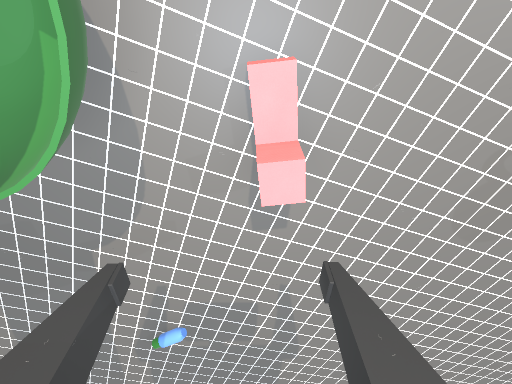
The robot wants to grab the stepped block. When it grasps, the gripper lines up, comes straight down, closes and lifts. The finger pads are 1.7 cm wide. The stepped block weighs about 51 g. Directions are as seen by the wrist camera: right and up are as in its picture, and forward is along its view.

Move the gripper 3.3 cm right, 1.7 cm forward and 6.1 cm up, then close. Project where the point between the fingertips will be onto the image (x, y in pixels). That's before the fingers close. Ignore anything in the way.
[282, 165]

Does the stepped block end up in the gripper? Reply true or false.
true

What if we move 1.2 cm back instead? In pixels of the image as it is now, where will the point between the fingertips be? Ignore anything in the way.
[222, 278]

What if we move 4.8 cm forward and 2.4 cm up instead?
[232, 220]

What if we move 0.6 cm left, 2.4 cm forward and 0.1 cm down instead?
[220, 262]

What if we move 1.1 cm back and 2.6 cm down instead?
[222, 329]

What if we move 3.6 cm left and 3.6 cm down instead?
[161, 336]

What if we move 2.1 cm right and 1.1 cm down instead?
[262, 292]

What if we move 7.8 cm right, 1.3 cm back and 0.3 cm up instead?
[375, 273]
